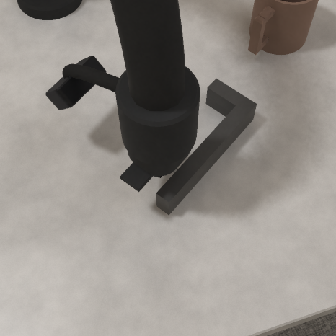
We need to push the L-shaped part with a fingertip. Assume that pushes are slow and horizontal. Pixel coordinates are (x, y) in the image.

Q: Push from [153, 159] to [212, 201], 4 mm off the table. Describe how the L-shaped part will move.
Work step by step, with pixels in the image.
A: In the image, it goes mostly right.
The center of mass is at [211, 142]. Projected to the push's height, it's at [210, 148].
The push's line passes below the center of mass.
Pushing right, below the center of mass, turns it counterclockwise.
Answer: It slides, and turns counterclockwise by about 30° (seen from above).
